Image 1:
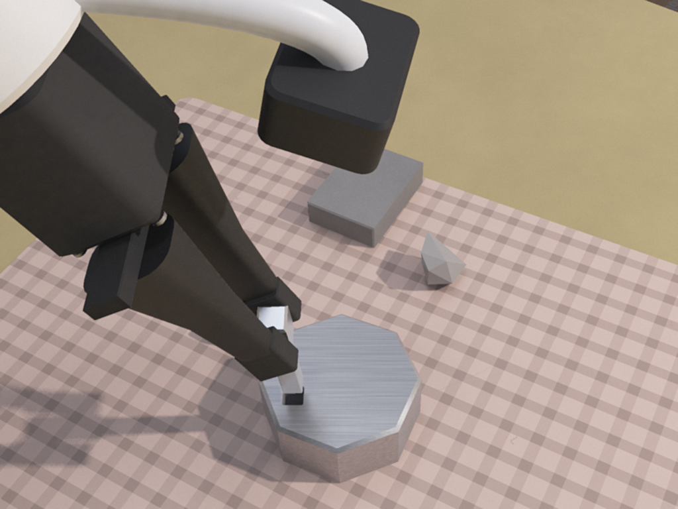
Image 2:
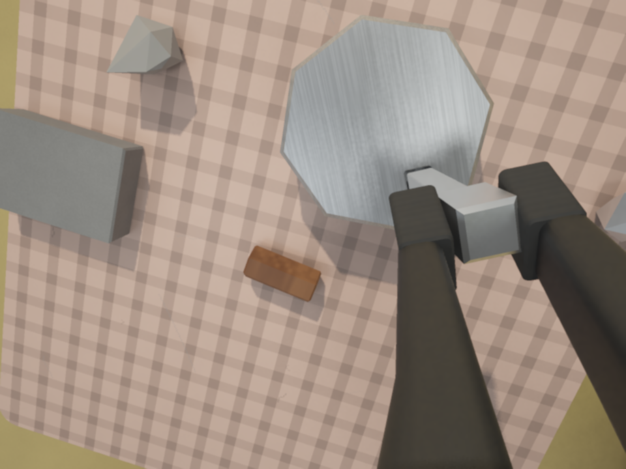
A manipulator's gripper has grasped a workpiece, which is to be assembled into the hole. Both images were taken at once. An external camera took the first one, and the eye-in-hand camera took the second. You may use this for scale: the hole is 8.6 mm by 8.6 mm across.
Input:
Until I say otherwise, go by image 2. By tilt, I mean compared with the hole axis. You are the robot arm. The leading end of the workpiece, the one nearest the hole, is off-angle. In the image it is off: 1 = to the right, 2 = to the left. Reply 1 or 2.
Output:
2
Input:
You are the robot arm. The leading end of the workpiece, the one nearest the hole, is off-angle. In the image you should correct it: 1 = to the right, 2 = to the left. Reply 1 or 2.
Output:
1
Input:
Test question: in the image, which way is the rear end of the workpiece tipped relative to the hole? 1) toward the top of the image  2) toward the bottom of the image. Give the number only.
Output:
2
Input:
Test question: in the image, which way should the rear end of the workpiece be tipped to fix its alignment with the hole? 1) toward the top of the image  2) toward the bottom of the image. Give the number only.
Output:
1
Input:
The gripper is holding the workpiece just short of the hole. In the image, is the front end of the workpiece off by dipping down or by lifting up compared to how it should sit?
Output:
up
